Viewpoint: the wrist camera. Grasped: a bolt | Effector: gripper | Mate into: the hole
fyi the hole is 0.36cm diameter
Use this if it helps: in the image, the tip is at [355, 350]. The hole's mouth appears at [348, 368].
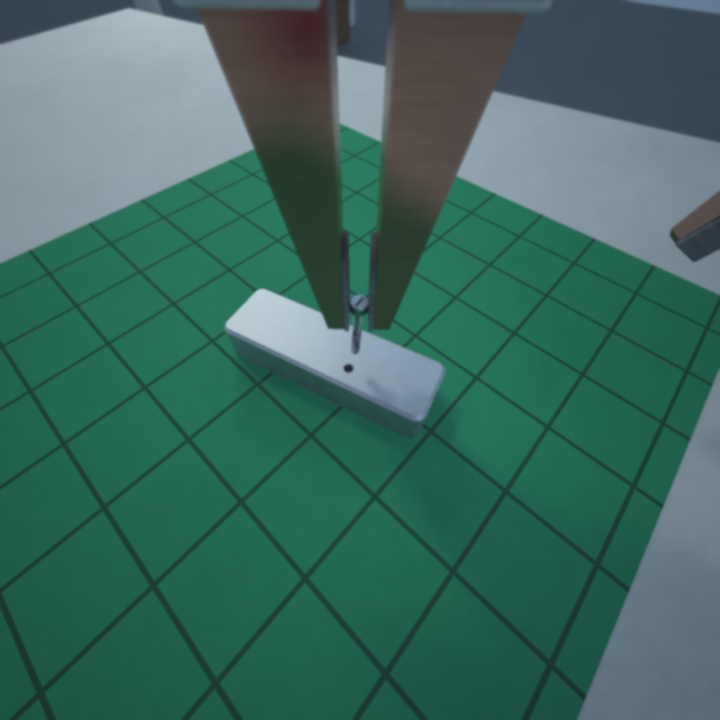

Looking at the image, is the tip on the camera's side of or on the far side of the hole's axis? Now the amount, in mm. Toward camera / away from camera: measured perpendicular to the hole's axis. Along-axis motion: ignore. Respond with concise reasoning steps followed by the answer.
Tip at [355, 350], hole at [348, 368]
Gap along the axis ≈ 10.3 mm
Pushed straight in, it lands at [355, 366]
Its miss has a component of 1.1 px away from the camera
Scale that way ≈ 2.33 px/mm
Offset = 1.1 / 2.33 = 0.5 mm
Answer: Far side, 0.5 mm

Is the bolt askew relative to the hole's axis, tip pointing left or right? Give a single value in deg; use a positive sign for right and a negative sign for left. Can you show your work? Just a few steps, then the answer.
Tip at [355, 350]
20 mm back along its center line: [358, 312]
If it were straight, that would be at [355, 311]
The difference has a component of 3.4 px right
At about 3.44 px/mm, that's 3.4 / 3.44 = 1.0 mm
Its rear end leans asin(1.0 / 20) = 3° that way, so its tip points left
Answer: -3

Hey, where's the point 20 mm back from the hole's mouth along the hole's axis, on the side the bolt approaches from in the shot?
[347, 334]

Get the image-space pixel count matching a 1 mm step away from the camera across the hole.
2.3

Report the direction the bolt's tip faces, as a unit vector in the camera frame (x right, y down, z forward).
[-0.06, 0.54, 0.84]

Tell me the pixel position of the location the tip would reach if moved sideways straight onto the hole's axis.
[348, 352]
